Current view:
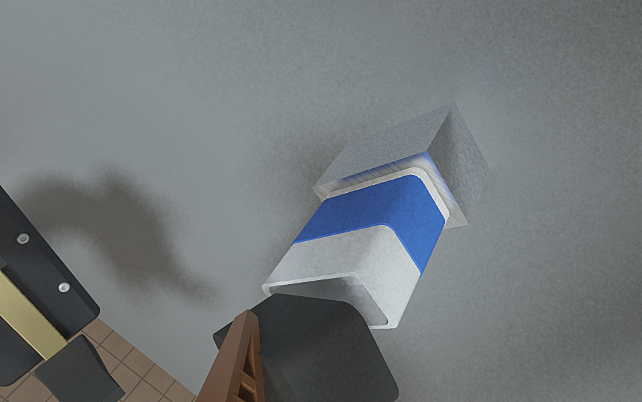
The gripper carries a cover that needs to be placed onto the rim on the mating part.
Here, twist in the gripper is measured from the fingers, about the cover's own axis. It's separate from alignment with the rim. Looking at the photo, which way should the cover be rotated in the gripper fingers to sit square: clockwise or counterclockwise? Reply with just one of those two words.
clockwise

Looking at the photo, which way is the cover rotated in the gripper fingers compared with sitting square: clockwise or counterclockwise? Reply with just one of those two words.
counterclockwise

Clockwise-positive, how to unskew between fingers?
+11°

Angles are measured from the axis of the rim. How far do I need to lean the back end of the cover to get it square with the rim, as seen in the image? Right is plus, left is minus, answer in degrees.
21°

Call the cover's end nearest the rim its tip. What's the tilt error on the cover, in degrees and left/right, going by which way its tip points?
21° right

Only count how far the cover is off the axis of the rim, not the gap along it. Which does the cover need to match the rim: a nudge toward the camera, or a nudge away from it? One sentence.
It needs a nudge away from the camera.

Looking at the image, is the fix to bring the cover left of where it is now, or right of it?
The fix is to bring it left.

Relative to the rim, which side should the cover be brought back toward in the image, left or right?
Left

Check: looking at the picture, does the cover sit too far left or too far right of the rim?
Too far right

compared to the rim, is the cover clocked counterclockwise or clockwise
counterclockwise

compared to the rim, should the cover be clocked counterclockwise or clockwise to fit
clockwise
